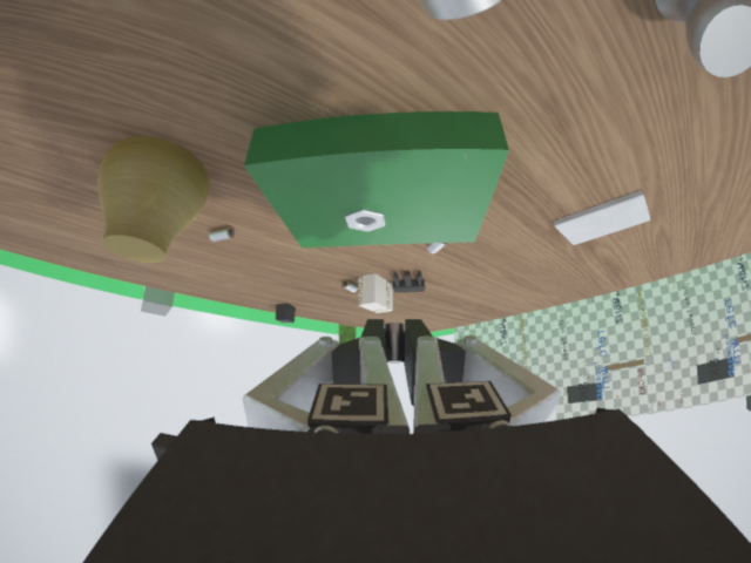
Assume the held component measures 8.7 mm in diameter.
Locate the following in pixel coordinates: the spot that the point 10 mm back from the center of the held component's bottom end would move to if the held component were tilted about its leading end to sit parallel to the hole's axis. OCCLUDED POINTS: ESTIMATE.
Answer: [394, 347]
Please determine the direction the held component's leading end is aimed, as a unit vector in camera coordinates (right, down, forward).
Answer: [0.00, -0.95, 0.32]
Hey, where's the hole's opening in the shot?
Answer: [365, 222]
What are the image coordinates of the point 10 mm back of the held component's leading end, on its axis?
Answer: [394, 347]
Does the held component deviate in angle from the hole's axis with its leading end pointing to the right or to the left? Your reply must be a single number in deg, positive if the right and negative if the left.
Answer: 0
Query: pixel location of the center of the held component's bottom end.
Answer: [394, 324]
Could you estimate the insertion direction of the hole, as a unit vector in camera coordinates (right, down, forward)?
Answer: [0.00, -0.95, 0.32]
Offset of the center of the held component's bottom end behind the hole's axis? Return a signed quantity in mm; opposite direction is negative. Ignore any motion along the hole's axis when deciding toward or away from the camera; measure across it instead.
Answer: -3.8
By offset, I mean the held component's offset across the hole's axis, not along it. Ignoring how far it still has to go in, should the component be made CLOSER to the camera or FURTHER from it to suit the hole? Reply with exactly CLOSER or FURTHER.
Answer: FURTHER
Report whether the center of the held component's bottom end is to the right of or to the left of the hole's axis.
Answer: Right
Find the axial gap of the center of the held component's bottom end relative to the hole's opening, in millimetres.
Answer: 51.3
